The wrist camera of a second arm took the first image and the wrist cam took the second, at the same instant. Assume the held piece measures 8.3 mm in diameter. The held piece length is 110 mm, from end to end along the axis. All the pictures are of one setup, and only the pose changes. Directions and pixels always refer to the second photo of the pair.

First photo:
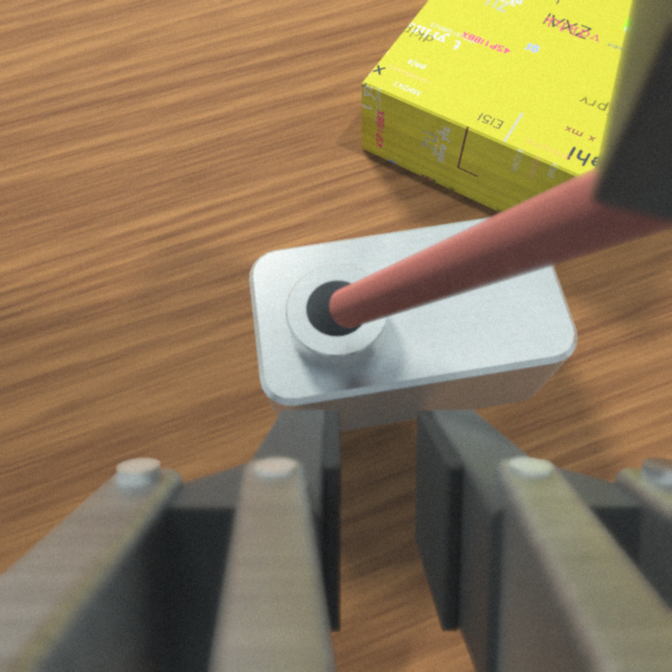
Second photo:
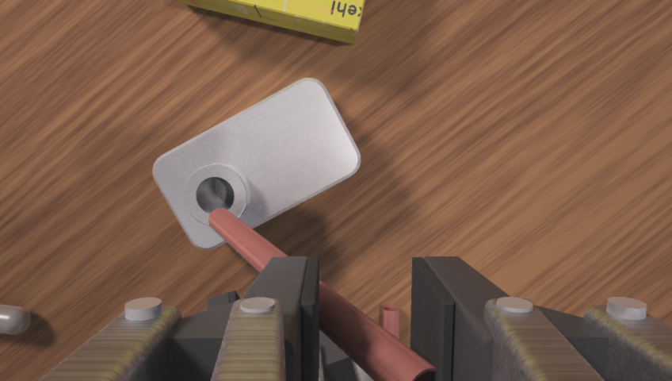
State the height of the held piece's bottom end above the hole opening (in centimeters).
1.53 cm

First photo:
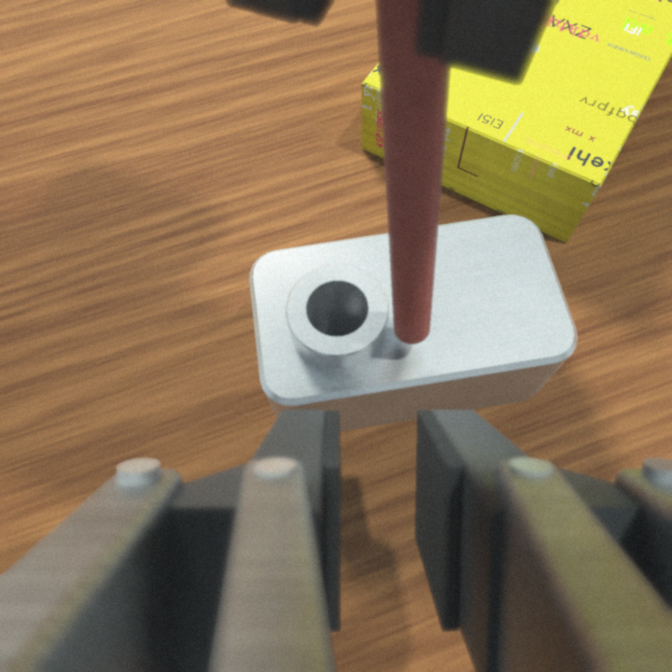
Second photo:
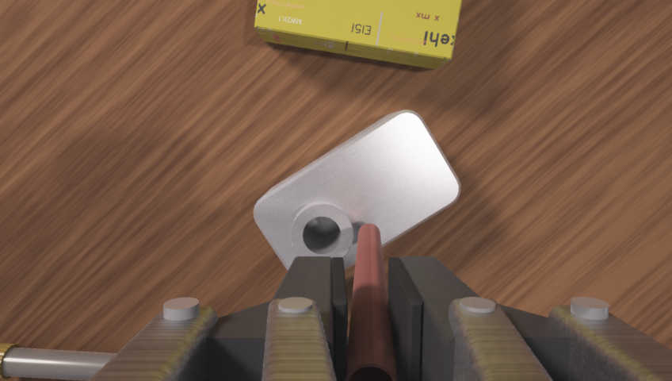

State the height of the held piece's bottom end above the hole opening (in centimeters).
0.19 cm

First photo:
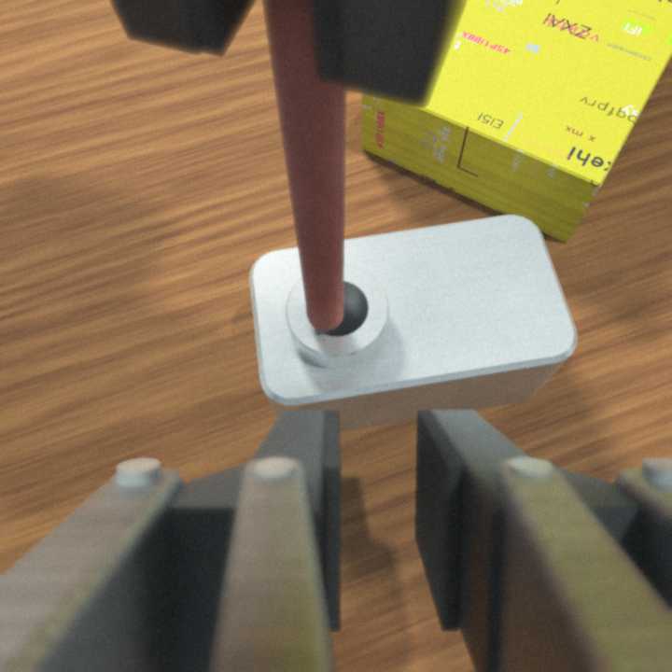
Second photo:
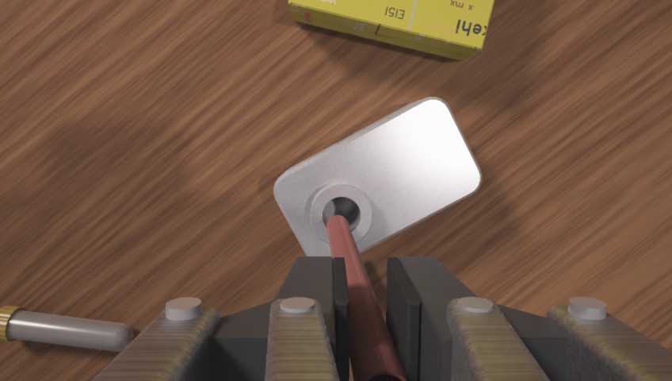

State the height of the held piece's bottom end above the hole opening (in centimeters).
0.25 cm

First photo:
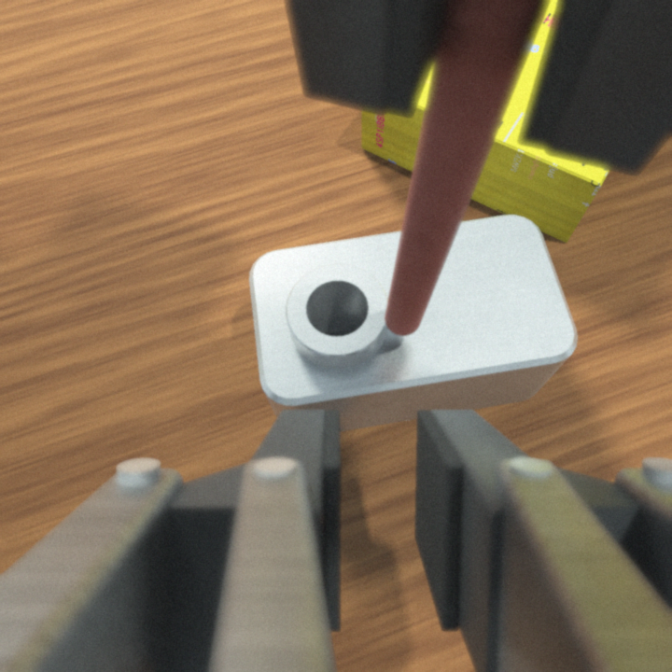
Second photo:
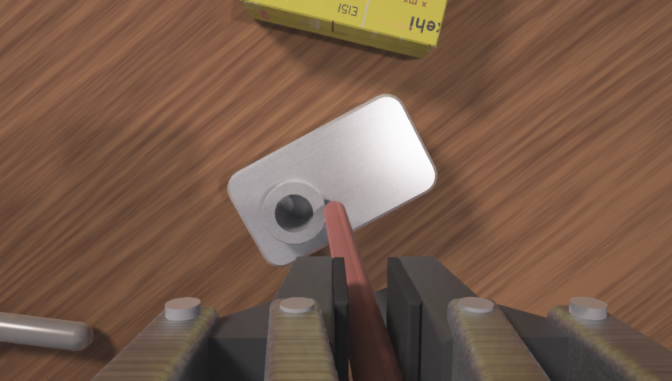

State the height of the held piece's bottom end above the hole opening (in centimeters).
0.23 cm
